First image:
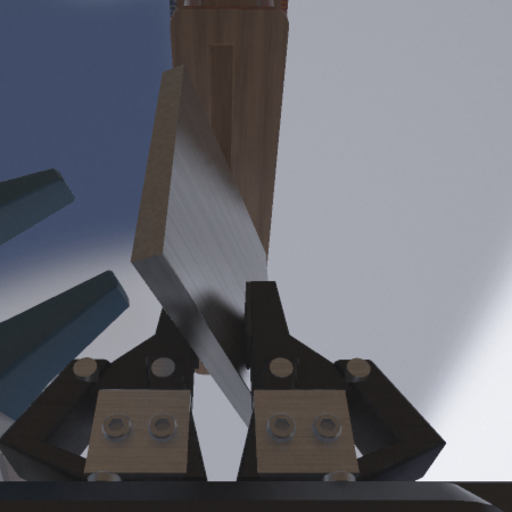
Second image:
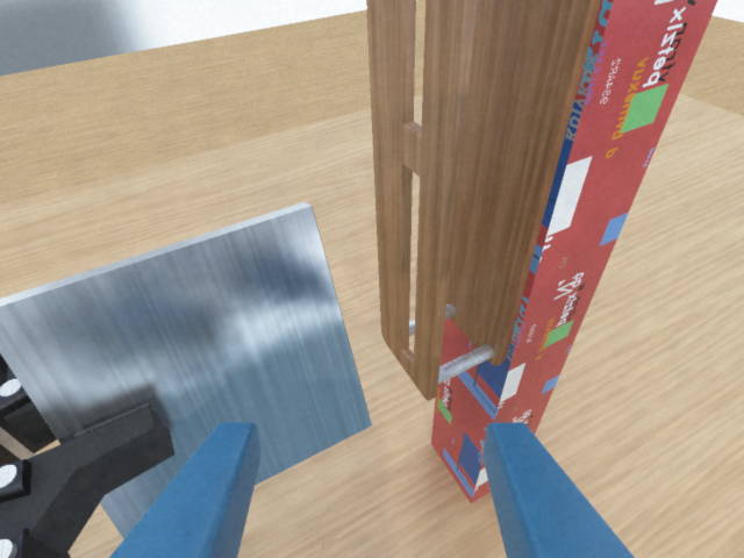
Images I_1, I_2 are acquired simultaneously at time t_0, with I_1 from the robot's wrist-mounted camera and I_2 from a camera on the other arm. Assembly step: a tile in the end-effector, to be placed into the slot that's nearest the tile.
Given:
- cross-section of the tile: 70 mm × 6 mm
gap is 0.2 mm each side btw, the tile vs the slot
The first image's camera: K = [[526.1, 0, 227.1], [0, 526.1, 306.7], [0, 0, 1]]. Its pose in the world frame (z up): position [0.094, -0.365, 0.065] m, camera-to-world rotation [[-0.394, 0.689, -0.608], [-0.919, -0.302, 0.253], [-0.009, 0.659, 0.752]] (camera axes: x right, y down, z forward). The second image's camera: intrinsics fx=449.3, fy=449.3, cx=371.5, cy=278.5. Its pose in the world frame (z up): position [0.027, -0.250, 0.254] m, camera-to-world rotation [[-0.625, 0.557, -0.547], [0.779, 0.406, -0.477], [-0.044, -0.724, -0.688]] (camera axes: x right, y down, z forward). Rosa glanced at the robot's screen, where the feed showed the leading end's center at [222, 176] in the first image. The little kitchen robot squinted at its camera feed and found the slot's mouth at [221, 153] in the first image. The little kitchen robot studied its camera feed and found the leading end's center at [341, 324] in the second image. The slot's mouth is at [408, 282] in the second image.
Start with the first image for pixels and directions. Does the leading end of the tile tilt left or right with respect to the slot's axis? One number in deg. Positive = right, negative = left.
0

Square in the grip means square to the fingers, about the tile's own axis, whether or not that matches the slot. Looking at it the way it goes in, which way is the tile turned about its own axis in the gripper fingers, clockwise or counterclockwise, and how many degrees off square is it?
21° counterclockwise

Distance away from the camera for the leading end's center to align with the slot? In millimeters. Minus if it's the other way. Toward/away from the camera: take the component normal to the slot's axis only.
5.9

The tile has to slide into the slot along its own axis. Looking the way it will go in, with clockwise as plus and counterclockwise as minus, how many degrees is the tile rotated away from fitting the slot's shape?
-21°

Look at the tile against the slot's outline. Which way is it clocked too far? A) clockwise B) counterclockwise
B

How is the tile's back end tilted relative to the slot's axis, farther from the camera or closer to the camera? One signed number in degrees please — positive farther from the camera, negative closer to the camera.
0

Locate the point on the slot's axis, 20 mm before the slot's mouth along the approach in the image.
[221, 189]

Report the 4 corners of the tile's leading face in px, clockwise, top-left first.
[162, 71], [184, 63], [265, 253], [249, 258]

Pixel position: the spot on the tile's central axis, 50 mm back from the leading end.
[221, 299]

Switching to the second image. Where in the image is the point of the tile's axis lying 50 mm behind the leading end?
[156, 402]

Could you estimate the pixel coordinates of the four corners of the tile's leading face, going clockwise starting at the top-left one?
[304, 201], [312, 205], [372, 425], [364, 414]

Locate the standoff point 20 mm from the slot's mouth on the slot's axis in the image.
[345, 308]

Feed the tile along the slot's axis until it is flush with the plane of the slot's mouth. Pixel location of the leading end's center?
[408, 296]

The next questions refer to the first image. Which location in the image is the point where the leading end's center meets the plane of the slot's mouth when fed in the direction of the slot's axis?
[222, 138]

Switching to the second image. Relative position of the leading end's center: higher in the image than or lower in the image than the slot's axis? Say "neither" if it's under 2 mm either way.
lower

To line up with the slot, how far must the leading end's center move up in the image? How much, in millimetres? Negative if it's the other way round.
3.7
